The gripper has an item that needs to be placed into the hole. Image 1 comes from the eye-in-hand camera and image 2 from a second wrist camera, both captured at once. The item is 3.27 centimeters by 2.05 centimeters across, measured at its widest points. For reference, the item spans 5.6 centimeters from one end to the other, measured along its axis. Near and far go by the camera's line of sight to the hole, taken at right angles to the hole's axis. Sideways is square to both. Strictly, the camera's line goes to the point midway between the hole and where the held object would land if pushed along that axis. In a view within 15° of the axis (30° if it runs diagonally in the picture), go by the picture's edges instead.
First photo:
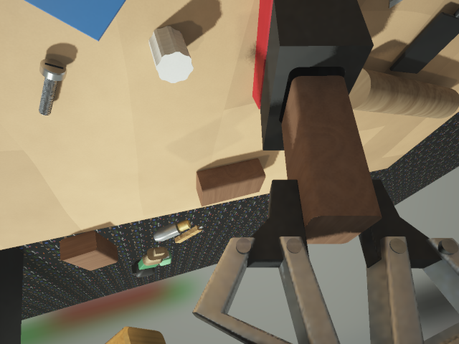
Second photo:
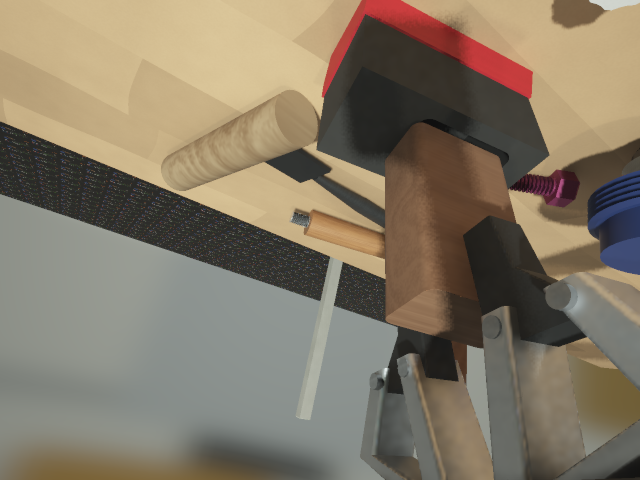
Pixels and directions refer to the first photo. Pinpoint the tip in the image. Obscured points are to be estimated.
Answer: (309, 105)
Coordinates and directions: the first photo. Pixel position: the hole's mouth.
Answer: (308, 98)
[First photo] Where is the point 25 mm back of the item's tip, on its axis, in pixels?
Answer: (318, 153)
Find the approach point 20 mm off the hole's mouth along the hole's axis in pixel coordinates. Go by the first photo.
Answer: (315, 136)
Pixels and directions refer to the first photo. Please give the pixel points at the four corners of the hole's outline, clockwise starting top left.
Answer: (290, 66), (348, 66), (323, 123), (277, 123)
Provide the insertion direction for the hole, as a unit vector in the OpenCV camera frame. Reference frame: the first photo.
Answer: [0.01, -0.88, 0.48]
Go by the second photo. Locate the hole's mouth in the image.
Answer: (448, 160)
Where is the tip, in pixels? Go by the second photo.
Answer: (441, 162)
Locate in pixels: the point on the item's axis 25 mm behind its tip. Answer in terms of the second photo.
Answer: (448, 221)
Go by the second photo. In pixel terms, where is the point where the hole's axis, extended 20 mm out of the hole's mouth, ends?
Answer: (455, 206)
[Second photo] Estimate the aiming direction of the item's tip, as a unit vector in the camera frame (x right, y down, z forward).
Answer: [0.10, -0.81, 0.58]
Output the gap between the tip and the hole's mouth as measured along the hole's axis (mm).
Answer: 1.3
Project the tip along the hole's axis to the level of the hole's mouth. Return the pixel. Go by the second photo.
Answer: (440, 159)
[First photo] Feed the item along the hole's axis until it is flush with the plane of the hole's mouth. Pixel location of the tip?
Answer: (309, 102)
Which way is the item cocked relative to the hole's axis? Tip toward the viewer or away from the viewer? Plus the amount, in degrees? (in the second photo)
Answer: 0.1° toward
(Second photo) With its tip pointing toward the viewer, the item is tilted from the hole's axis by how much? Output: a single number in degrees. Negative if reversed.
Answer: 0.1
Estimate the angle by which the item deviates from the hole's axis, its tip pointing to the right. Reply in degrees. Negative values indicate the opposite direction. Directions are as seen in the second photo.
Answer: 0.1
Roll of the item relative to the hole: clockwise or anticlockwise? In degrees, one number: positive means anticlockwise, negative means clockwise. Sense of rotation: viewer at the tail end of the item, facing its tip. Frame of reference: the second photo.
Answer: 0.0
